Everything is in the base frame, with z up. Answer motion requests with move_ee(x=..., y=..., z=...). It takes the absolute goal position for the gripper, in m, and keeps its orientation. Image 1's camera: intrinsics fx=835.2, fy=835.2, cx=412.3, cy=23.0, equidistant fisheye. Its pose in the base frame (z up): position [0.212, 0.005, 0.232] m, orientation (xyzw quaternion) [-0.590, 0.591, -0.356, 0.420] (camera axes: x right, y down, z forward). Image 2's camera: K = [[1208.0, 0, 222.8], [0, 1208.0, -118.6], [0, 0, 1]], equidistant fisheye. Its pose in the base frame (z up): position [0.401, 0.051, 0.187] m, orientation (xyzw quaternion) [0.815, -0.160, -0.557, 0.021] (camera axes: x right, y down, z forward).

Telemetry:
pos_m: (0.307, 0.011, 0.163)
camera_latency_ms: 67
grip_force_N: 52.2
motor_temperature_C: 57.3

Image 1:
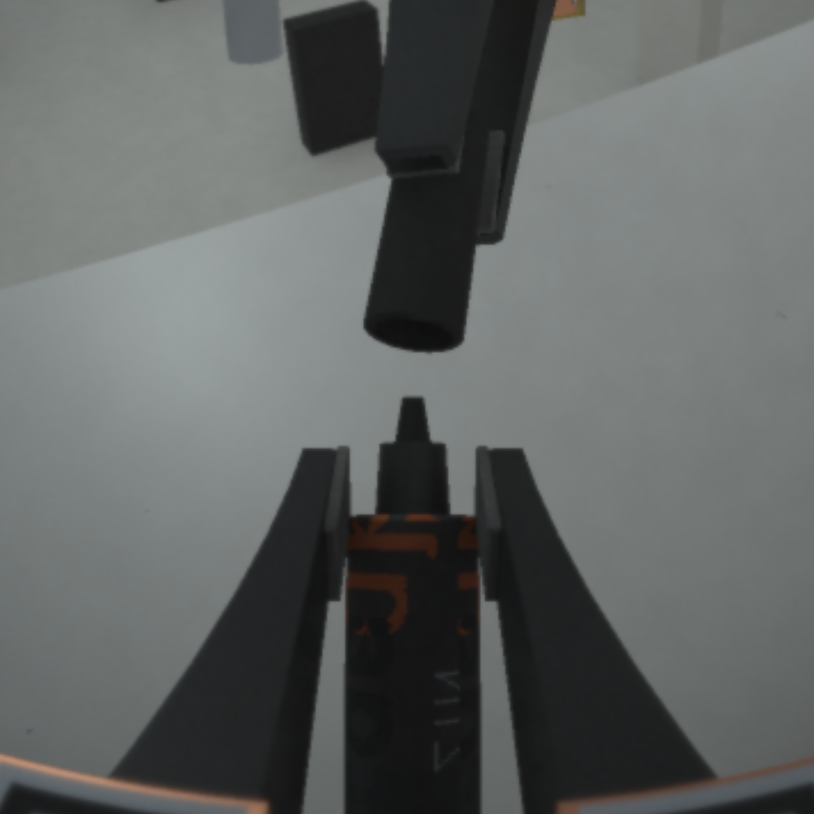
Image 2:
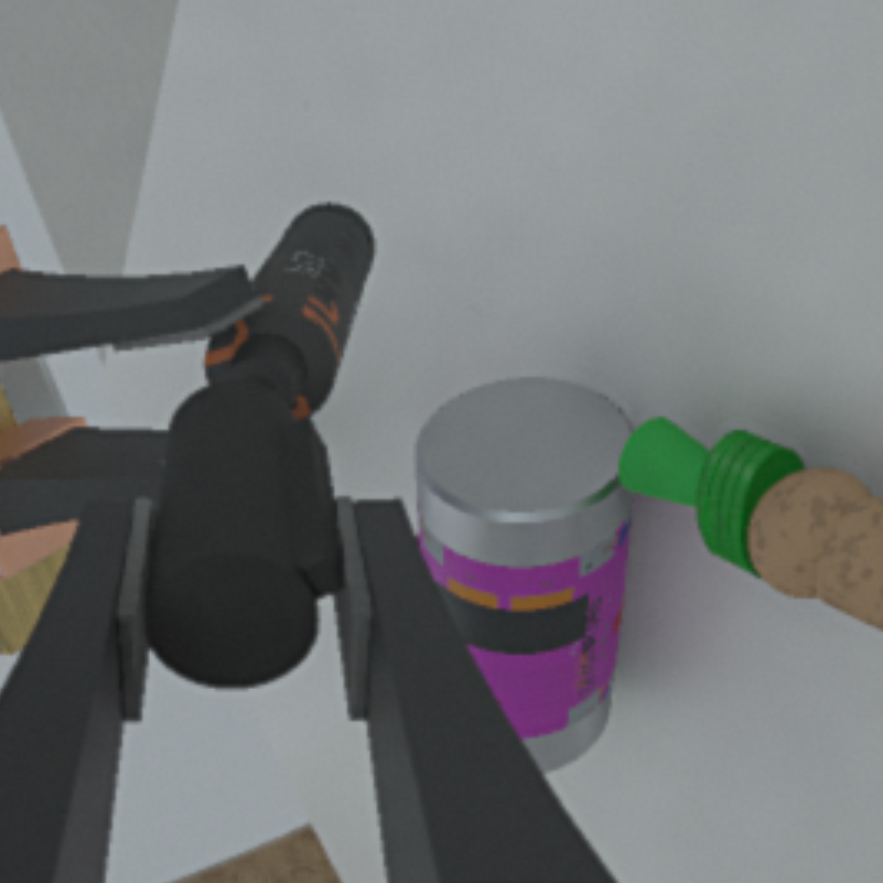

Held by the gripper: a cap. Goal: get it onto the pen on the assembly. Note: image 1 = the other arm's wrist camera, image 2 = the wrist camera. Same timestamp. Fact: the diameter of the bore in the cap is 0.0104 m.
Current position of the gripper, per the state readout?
(0.307, 0.011, 0.163)

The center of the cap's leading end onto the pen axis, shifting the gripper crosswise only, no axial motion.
move_ee(x=0.307, y=0.011, z=0.163)

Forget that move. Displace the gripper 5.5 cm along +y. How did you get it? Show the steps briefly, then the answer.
Now at (0.307, 0.011, 0.163)
Move by (0.000, 0.055, 0.000)
x: 0.307 + 0.000 = 0.307
y: 0.011 + 0.055 = 0.066
z: 0.163 + 0.000 = 0.163
Answer: move_ee(x=0.307, y=0.066, z=0.163)
